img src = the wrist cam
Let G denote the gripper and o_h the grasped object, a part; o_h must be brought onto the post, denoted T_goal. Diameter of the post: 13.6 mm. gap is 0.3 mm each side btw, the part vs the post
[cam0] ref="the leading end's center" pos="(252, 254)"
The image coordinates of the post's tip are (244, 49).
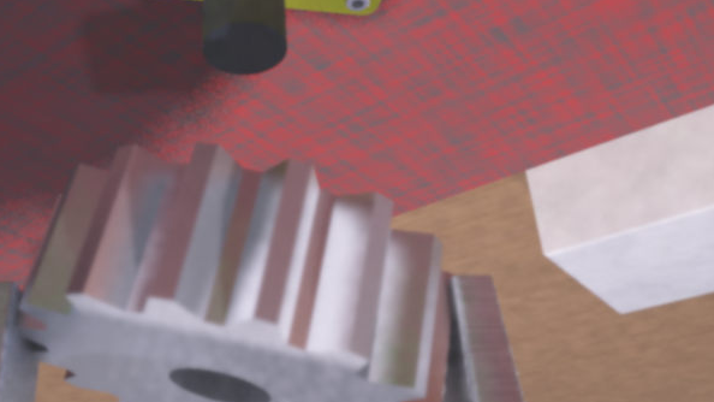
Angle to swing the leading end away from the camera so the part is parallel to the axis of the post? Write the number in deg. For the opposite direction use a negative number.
-0.4
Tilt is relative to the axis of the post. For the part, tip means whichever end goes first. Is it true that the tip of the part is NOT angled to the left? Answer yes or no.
yes
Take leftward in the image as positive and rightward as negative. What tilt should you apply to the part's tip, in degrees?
13.6°
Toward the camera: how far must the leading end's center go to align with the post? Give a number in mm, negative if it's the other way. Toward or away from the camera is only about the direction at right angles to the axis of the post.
6
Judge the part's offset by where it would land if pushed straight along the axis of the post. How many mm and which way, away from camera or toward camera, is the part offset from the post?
6 mm away from the camera.
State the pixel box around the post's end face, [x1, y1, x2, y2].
[202, 21, 287, 75]
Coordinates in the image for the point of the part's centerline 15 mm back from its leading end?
(228, 352)
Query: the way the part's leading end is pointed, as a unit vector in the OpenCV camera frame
[0.22, -0.84, 0.51]
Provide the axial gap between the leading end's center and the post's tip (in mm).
33 mm
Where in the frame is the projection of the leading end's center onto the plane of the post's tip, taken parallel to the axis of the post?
(248, 71)
